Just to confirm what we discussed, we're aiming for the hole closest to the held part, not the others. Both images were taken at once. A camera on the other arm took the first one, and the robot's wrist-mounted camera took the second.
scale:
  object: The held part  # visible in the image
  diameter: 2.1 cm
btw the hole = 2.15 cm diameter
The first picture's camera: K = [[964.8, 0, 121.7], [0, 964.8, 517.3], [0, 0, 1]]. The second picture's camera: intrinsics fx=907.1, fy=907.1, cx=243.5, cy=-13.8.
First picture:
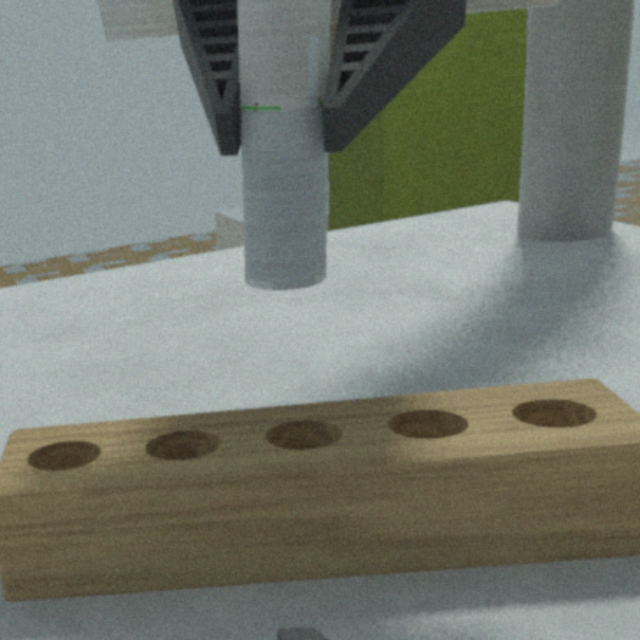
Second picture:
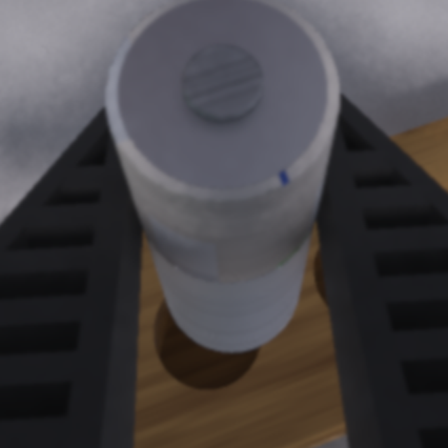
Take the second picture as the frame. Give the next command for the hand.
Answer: Move the held part 3.9 mm left. Then guide it straight in.
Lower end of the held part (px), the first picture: [285, 279]
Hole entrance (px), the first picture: [303, 434]
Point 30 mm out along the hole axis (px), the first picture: [301, 330]
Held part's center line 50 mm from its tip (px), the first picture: [284, 70]
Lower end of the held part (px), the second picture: [232, 280]
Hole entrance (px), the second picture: [208, 330]
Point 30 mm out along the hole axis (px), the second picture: [207, 299]
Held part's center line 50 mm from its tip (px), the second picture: [226, 165]
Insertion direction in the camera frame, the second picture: [-0.03, 0.50, 0.86]
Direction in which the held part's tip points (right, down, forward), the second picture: [0.00, 0.52, 0.85]
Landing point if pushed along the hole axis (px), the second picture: [227, 330]
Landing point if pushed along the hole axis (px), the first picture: [290, 434]
